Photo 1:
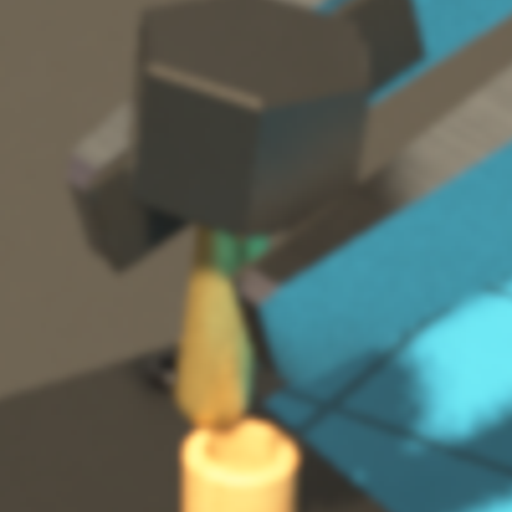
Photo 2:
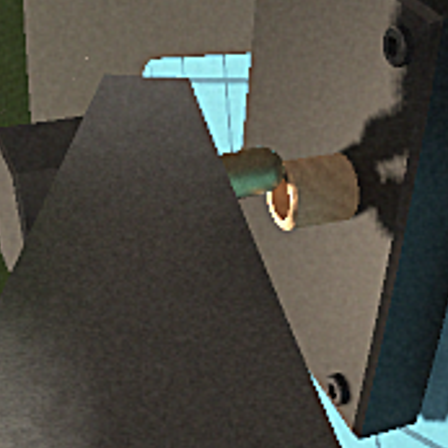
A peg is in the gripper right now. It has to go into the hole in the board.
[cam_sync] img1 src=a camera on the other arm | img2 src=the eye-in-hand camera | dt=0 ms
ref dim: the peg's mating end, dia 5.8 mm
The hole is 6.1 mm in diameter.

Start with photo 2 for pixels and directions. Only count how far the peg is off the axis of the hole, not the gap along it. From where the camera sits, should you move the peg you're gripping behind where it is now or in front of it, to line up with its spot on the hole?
Behind
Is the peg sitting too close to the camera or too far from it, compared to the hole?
Too close
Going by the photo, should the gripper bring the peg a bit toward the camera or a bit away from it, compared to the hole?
A bit away from the camera, 2.3 mm.
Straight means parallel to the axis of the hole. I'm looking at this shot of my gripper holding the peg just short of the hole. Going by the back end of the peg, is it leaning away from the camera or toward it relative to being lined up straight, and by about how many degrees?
Toward the camera, 2°
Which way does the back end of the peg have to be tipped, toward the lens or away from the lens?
Away from the lens
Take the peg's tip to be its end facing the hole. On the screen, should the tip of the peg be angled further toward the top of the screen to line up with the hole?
No
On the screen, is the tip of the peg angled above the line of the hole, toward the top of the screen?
Yes
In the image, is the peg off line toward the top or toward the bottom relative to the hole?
Toward the top
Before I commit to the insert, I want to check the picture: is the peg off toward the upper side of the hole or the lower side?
It's off toward the upper side in the picture.
